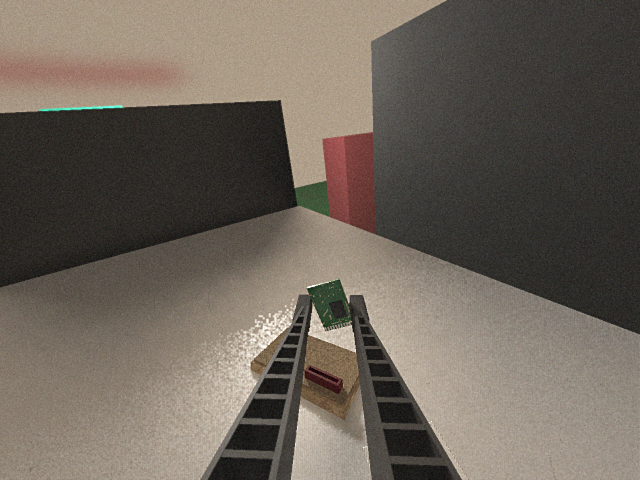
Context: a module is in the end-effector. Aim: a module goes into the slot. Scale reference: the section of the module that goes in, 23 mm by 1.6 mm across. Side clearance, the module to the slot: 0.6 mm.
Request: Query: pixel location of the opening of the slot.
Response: (322, 374)
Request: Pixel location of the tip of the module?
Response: (340, 327)
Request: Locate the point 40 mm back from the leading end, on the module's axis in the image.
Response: (323, 284)
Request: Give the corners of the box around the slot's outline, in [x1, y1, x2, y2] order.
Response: [307, 366, 338, 383]
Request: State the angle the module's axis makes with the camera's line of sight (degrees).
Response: 46°
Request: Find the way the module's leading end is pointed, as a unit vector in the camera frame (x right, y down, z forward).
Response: [0.32, 0.86, 0.40]
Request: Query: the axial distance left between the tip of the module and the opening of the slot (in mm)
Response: 30 mm
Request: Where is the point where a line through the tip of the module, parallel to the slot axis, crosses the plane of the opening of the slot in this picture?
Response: (341, 359)
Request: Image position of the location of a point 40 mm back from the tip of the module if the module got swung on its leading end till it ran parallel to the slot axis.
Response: (339, 277)
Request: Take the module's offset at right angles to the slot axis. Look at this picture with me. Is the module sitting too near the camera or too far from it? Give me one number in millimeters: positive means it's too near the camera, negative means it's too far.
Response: -13 mm
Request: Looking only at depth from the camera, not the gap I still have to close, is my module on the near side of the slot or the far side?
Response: It's on the far side.
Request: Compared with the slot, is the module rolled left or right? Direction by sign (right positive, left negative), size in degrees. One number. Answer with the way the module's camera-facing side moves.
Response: 28
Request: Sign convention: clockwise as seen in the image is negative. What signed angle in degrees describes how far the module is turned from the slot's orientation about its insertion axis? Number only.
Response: 28
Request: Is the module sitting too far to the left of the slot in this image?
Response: No
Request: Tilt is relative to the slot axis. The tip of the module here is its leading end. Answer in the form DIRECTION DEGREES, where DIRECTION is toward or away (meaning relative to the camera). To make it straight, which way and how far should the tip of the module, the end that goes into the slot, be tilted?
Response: toward 7
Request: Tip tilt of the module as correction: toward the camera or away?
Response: As correction, the tip should be tilted 7° toward the camera.
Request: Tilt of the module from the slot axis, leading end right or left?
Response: right
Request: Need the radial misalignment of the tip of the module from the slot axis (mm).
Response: 19 mm
